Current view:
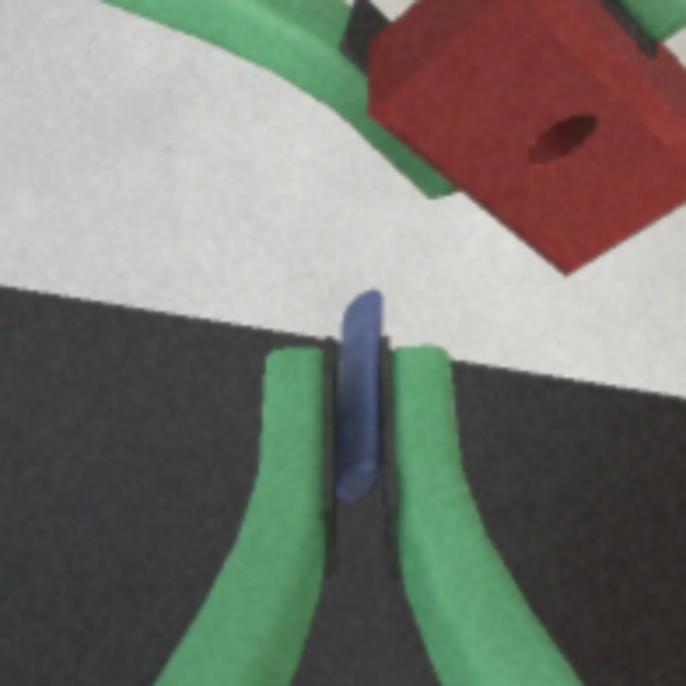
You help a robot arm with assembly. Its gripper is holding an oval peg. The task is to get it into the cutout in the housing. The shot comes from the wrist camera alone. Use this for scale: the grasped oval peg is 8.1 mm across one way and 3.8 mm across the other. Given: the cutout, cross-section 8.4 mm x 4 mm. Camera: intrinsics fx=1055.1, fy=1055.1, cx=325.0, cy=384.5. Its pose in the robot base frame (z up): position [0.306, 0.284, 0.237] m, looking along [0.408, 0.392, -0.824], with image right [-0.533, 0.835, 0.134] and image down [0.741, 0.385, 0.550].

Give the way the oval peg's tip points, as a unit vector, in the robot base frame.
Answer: [-0.34, -0.01, -0.94]
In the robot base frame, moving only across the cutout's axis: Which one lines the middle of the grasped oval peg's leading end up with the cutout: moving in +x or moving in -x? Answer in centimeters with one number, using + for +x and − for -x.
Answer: -3.01
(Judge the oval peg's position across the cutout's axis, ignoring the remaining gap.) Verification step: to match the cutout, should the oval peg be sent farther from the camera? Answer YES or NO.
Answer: NO
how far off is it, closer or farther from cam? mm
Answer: farther, 22.9 mm
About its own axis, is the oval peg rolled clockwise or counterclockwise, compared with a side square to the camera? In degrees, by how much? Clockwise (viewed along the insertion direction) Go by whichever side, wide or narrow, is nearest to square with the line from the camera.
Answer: Clockwise, 25°
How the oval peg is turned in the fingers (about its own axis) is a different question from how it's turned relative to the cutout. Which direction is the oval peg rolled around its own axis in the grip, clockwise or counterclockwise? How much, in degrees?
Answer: Clockwise, 27°
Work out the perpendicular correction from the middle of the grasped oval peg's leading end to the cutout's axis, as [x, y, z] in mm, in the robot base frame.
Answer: [-30.1, 3.0, 11.2]
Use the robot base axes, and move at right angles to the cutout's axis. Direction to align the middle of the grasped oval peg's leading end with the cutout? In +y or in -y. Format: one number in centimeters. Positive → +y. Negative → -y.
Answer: 0.30
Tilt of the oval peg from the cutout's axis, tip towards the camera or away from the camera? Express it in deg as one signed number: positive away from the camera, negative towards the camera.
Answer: 0
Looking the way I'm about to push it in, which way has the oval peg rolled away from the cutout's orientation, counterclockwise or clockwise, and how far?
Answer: Counterclockwise, 17°.
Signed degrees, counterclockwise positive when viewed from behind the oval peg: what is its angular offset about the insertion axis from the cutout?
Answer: +17
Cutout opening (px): [561, 141]
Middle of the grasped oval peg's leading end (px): [362, 307]
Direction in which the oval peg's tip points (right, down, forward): [0.04, -0.78, 0.63]
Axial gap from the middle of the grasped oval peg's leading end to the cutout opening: 0.11 cm
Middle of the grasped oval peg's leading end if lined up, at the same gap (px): [562, 148]
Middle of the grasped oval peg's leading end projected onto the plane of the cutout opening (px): [362, 300]
